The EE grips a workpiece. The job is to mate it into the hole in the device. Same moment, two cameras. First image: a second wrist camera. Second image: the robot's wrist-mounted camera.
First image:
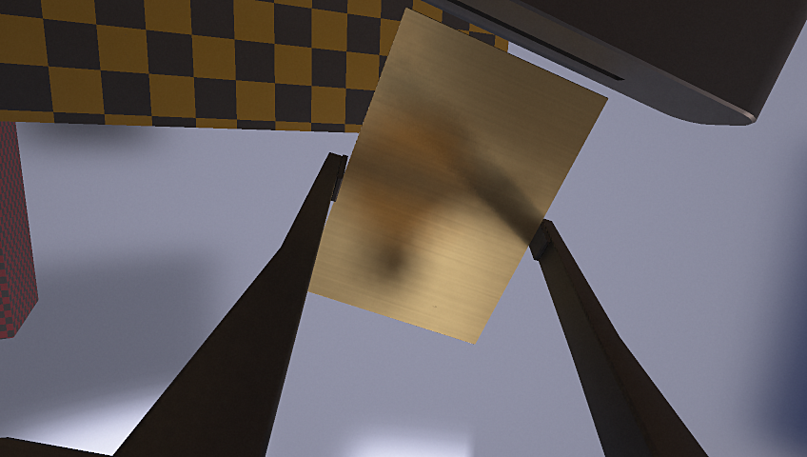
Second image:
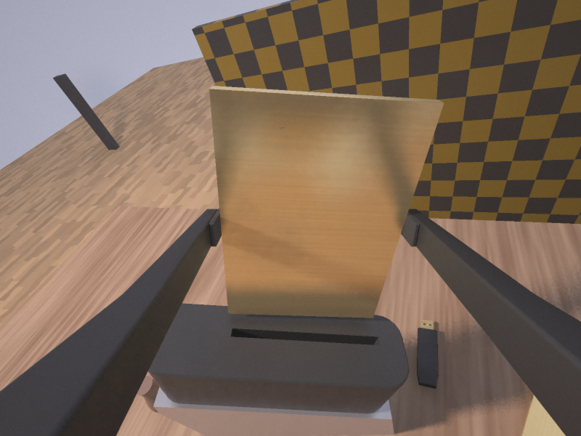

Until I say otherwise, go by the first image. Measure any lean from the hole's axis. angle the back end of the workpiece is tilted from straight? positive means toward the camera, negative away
-10°

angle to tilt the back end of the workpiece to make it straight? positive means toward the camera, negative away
+10°

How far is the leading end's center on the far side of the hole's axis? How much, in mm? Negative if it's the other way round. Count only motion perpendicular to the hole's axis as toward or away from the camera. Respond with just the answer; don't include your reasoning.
9.6

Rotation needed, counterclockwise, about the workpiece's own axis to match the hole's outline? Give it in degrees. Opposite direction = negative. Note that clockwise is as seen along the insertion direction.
-2

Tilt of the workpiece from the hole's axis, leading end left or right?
Right

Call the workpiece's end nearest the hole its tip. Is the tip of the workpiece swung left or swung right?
It's swung right.

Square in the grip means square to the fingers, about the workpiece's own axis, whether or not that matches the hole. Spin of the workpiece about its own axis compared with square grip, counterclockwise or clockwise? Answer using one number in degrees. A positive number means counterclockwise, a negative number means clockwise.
1
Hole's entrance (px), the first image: [520, 32]
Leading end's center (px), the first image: [510, 54]
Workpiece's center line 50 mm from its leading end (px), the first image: [441, 205]
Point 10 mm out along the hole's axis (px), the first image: [506, 68]
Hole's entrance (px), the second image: [305, 336]
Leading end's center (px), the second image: [301, 312]
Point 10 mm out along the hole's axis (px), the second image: [307, 326]
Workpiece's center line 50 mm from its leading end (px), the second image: [312, 223]
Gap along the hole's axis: 3.8 mm
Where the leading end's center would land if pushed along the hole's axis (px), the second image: [300, 316]
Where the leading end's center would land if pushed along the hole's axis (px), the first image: [515, 41]
